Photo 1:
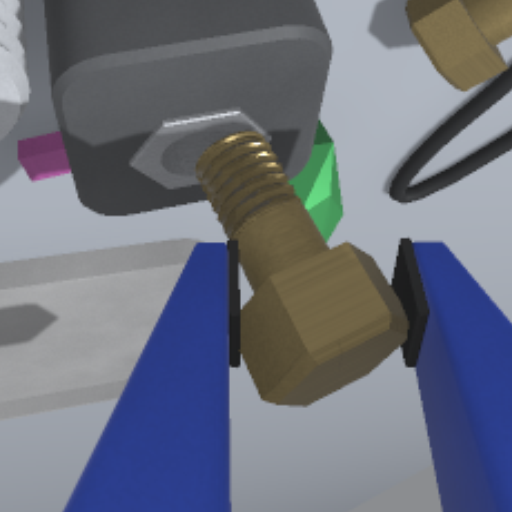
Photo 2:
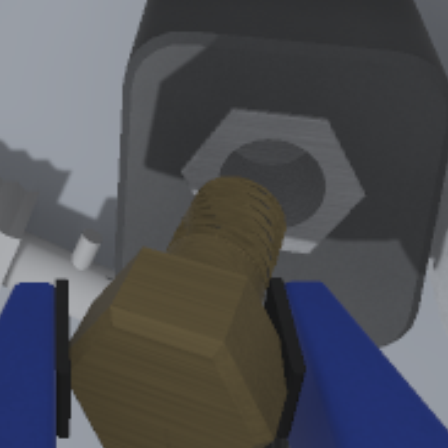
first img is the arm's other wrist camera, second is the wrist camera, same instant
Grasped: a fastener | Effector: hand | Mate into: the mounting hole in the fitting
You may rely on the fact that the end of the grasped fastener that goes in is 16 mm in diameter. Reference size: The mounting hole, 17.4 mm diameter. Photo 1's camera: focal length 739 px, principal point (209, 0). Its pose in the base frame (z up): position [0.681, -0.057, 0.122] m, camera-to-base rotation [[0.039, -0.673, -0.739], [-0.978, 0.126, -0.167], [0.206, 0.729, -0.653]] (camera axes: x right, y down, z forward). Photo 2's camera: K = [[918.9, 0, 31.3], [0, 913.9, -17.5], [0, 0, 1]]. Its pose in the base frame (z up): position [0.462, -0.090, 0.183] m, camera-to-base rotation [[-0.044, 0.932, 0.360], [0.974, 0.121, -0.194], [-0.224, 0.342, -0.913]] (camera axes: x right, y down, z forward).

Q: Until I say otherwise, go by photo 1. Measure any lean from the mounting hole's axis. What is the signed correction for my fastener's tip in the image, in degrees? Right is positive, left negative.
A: 12°
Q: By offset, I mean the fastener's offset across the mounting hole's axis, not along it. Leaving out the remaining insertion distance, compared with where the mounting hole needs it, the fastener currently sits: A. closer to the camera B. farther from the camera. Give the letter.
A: A
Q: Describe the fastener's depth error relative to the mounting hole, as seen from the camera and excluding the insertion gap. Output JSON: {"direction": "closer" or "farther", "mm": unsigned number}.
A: {"direction": "closer", "mm": 4}
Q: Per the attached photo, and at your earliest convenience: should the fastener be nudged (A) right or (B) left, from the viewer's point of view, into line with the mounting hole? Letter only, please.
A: B
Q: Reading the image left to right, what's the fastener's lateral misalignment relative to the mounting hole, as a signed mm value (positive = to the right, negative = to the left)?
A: +5 mm
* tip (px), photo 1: (229, 154)
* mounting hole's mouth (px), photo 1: (202, 153)
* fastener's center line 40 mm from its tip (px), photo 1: (332, 345)
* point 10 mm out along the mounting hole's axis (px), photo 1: (212, 197)
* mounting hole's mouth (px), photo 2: (271, 184)
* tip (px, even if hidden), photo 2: (239, 215)
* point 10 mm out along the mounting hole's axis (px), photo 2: (272, 219)
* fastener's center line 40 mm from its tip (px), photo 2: (166, 385)
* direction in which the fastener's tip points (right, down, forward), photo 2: [0.43, -0.34, 0.84]
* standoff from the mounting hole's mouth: 0.4 cm
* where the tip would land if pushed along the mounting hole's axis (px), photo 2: (239, 202)
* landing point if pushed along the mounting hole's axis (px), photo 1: (225, 138)
